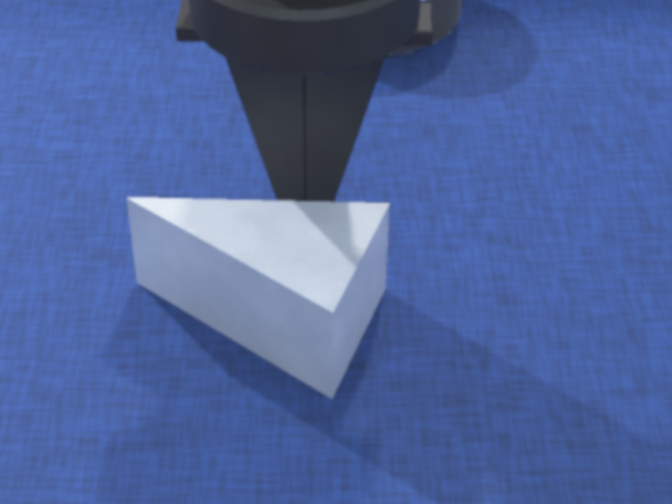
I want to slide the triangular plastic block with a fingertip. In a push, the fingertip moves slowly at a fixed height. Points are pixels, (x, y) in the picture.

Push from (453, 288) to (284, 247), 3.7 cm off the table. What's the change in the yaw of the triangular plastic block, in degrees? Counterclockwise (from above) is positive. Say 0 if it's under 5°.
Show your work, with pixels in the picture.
In the picture, it goes mostly left.
The center of mass is at (282, 279). Projected to the push's height, it's at (281, 246).
The push's line passes through the center of mass.
Pushing left, through the center of mass, slides it with almost no turn.
Answer: 0
